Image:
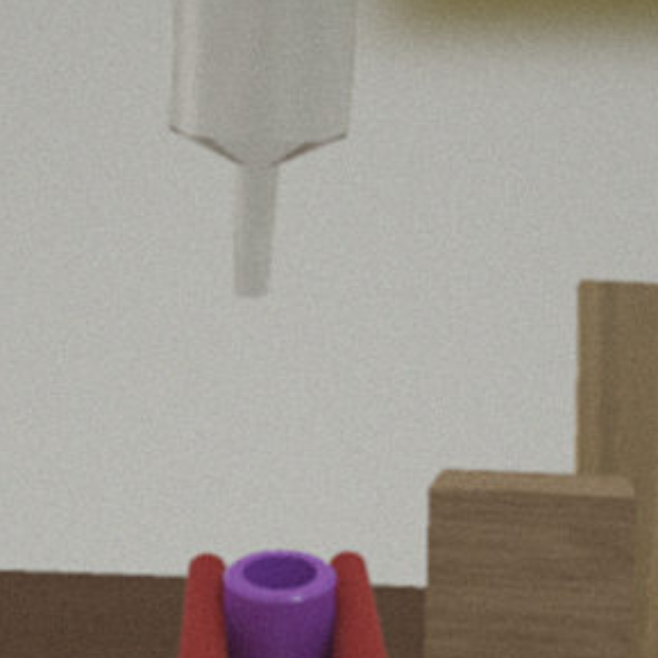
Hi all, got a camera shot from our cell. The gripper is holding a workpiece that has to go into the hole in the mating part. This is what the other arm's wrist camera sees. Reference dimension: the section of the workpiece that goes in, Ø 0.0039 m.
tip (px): (250, 293)
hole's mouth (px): (279, 572)
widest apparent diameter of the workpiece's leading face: 35 px
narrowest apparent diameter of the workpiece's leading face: 9 px
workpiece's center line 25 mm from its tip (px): (263, 12)
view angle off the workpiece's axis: 74°
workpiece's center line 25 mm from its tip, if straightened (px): (245, 13)
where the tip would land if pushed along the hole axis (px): (254, 546)

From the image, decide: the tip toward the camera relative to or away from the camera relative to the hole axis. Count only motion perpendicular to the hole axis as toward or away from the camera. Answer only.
away

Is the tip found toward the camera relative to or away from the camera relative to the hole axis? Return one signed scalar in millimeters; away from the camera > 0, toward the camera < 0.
6

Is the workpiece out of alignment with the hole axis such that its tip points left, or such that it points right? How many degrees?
left, 3°

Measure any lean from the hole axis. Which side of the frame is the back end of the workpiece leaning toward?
Right

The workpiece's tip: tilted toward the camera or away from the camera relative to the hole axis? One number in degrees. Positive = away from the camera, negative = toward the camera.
4

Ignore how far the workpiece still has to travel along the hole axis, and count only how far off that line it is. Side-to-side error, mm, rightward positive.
-2 mm

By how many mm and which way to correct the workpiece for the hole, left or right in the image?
2 mm right
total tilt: 5°
